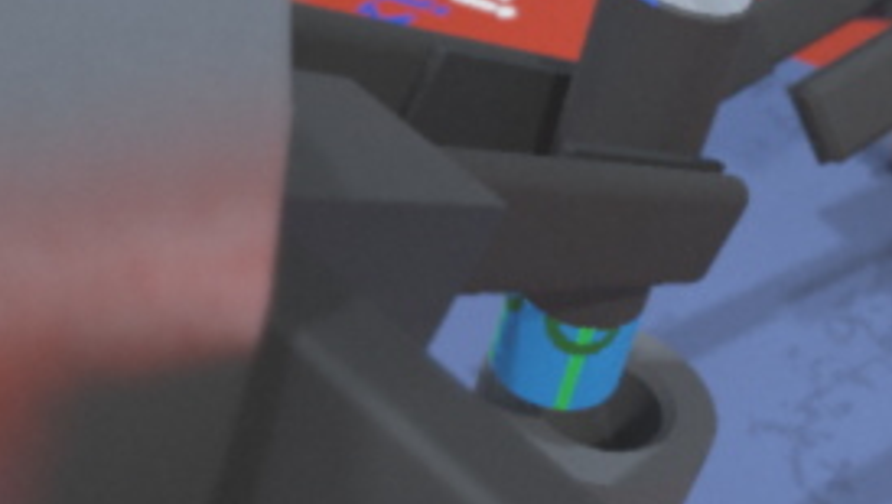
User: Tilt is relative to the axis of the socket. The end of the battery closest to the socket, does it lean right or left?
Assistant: It leans right.
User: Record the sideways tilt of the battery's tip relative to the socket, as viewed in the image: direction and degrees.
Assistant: Right, 2°
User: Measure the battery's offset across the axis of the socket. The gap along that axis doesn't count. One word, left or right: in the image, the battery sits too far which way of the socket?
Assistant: left
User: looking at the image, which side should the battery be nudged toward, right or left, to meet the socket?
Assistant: right
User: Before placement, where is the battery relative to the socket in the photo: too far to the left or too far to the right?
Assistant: It's too far to the left.
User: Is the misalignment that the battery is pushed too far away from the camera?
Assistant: No
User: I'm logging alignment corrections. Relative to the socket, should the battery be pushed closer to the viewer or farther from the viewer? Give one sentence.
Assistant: It should be pushed farther from the viewer.
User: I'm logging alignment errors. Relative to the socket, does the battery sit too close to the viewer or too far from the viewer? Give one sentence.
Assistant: It sits too close to the viewer.
